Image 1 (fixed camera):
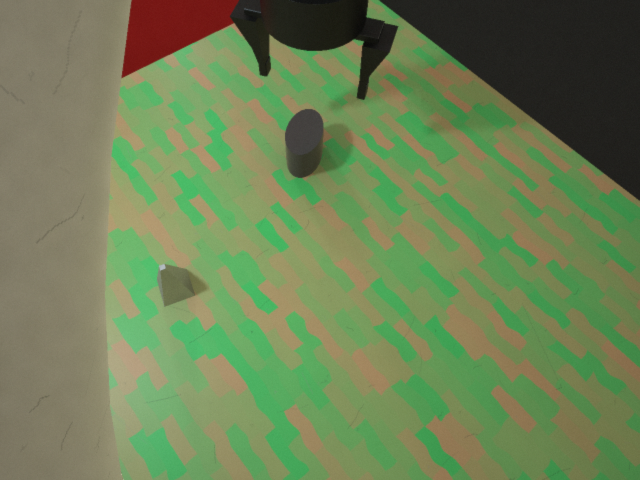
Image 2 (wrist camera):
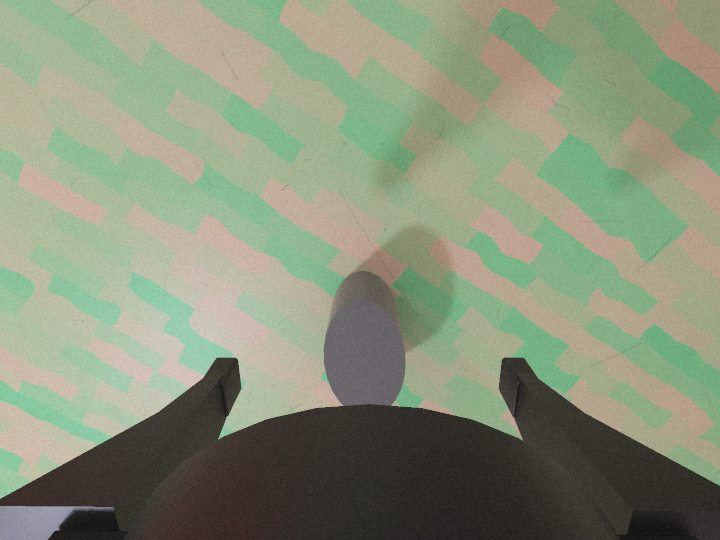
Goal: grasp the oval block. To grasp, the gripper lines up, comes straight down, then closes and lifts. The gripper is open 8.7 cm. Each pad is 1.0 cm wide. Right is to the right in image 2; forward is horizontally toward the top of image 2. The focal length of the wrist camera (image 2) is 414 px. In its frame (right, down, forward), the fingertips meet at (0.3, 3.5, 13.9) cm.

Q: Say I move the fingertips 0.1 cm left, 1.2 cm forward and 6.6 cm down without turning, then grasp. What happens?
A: It slips out as the fingers close.

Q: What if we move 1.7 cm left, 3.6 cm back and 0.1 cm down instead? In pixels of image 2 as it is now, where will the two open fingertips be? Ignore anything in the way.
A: (204, 456) and (440, 457)

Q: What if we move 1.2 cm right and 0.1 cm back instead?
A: (275, 375) and (535, 375)

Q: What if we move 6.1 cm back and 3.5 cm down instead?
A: (274, 444) and (462, 444)

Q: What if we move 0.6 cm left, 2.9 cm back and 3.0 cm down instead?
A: (251, 394) and (455, 394)
